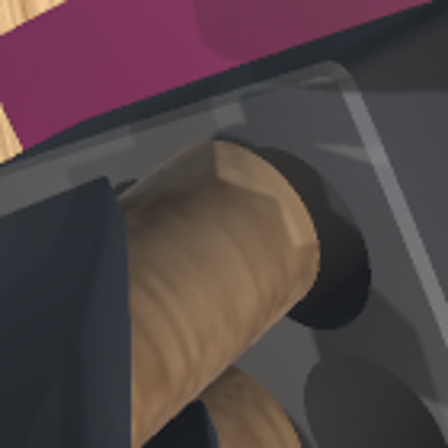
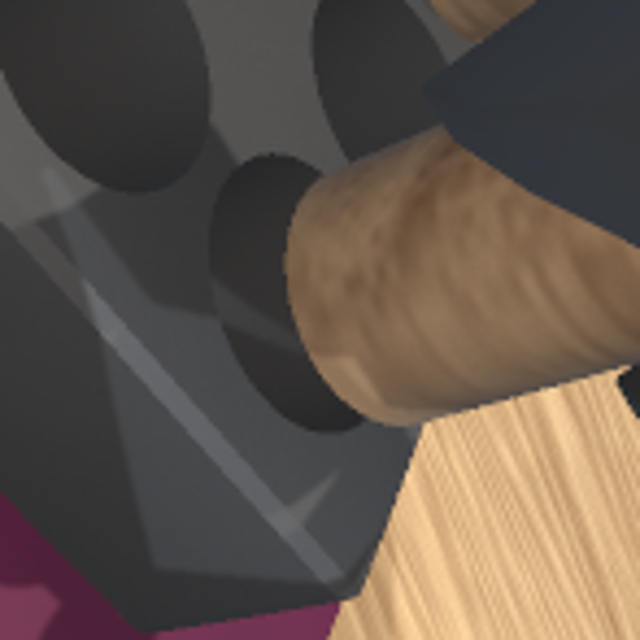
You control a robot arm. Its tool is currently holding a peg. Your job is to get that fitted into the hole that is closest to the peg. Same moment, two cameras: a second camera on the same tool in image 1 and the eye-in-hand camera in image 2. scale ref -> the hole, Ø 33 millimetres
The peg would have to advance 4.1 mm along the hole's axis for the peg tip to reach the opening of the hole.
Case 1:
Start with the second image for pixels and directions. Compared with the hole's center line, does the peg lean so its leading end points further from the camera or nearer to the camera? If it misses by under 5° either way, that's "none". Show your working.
Leading end at [373, 298]
20 mm back along its center line: [505, 252]
If it were straight, that would be at [517, 250]
The difference has a component of 11.1 px nearer to the camera
At about 4.54 px/mm, that's 11.1 / 4.54 = 2.4 mm
Its back end leans asin(2.4 / 20) = 7° that way, so its leading end points further from the camera
So: further

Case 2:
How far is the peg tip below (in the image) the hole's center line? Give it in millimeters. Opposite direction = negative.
3.1

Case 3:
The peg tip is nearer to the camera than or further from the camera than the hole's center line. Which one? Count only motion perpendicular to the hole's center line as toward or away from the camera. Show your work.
The second image: leading end at [373, 298], hole at [307, 291]
The first image: leading end at [246, 220], hole at [291, 240]
Let g be the gap along the axis, d the offset away from the second image's camera, and s the offset downward in the second image
s ≈ 3.1 mm
In the second image it looks 7.0 mm out along the axis: 0.81 g + 0.59 d - 0.01 s = 7.0
In the first image it looks -6.7 mm across the axis (down is positive): -0.75 d - 0.66 s = -6.7
Solving: g = 4.2 mm, d = 6.2 mm
So: further
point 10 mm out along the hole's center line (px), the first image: [249, 268]
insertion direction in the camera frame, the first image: [0.75, -0.47, 0.46]
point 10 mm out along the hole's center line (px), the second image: [376, 268]
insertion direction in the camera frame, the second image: [-0.67, 0.31, 0.67]
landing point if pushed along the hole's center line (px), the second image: [345, 307]
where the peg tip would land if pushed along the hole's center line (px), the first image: [263, 209]

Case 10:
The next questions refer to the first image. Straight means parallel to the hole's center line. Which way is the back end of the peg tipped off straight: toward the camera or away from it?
The back end is tipped toward the camera.

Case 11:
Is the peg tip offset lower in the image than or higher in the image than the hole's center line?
higher
